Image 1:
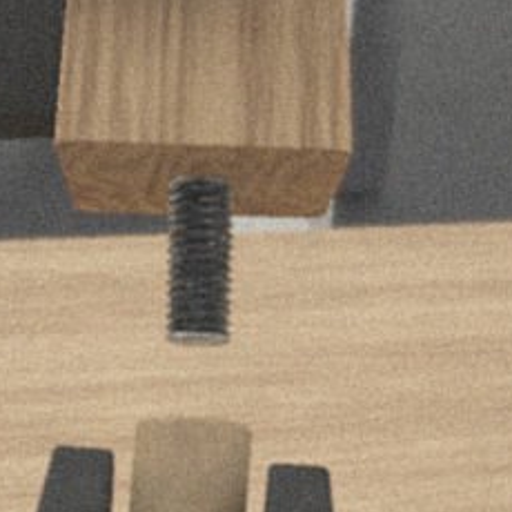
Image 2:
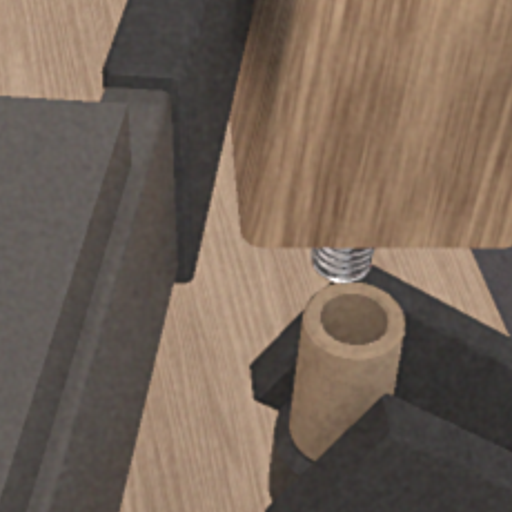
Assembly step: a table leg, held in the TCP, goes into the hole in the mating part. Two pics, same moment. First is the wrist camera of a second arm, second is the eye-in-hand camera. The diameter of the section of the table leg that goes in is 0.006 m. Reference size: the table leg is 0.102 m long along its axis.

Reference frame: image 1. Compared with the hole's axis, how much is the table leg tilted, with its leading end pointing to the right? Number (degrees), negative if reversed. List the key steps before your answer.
Leading end at [197, 342]
20 mm back along its center line: [204, 114]
If it were straight, that would be at [215, 118]
The difference has a component of 12.2 px to the left
At about 11.38 px/mm, that's 12.2 / 11.38 = 1.1 mm
Its back end leans asin(1.1 / 20) = 3° that way, so its leading end points to the right
So: 3

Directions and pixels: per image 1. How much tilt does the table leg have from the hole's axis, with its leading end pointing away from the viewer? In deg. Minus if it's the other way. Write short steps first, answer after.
Leading end at [197, 342]
20 mm back along its center line: [204, 114]
If it were straight, that would be at [215, 118]
The difference has a component of 4.0 px toward the viewer
At about 4.06 px/mm, that's 4.0 / 4.06 = 1.0 mm
Its back end leans asin(1.0 / 20) = 3° that way, so its leading end points away from the viewer
So: 3

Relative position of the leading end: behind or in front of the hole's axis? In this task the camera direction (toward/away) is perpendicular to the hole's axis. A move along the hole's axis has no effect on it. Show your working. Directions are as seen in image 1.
Image 1: leading end at [197, 342], hole at [194, 423]
Image 2: leading end at [340, 261], hole at [354, 316]
Let g be the gap along the axis, d the offset away from image 1's camera, and s the offset to the right in image 1
s ≈ -0.3 mm
In image 1 it looks 7.1 mm out along the axis: 0.99 g - 0.13 d = 7.1
In image 2 it looks -2.1 mm across the axis (right is positive): -0.97 d - 0.26 s = -2.1
Solving: g = 7.5 mm, d = 2.2 mm
So: Behind
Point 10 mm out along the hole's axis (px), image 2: [366, 237]
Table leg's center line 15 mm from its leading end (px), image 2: [367, 139]
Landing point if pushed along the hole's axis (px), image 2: [331, 319]
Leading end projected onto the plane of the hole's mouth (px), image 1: [191, 426]

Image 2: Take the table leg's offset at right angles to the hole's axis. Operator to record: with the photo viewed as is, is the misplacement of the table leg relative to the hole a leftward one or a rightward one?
Leftward

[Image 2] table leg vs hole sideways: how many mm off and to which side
2.1 mm, left
